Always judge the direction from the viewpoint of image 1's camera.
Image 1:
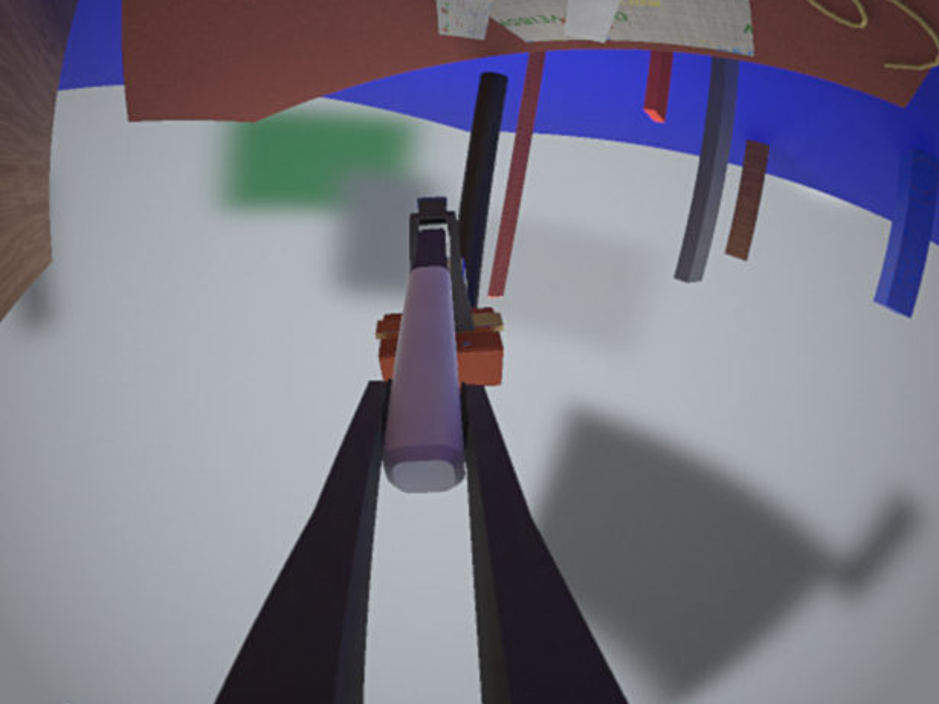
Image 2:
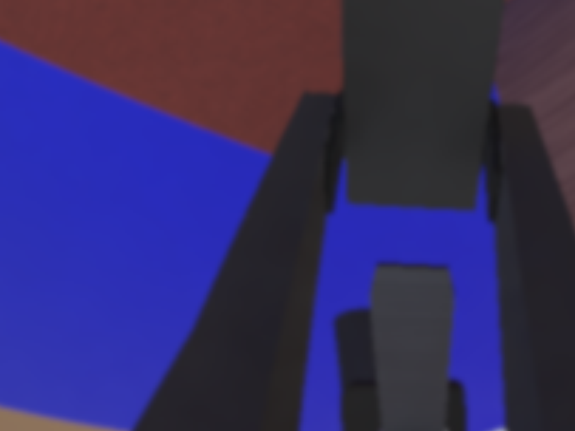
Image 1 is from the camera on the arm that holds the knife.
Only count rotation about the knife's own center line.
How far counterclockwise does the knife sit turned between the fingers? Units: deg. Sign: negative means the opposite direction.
7
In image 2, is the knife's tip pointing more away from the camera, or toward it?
toward
